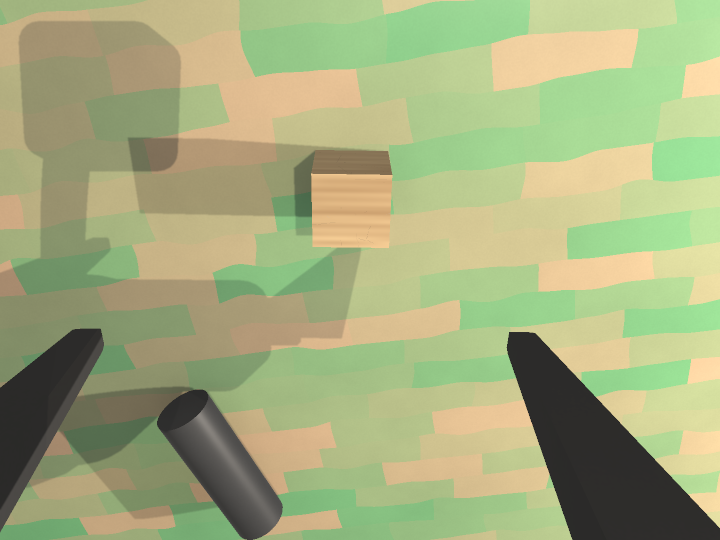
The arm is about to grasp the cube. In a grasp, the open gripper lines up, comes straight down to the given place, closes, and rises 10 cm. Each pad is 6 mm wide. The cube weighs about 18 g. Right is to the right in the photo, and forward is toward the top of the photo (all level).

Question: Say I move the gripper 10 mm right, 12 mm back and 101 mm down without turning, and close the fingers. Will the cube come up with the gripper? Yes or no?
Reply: No

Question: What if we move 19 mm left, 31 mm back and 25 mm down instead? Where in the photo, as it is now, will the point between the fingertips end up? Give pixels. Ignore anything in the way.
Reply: (251, 378)

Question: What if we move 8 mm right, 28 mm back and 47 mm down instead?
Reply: (344, 328)
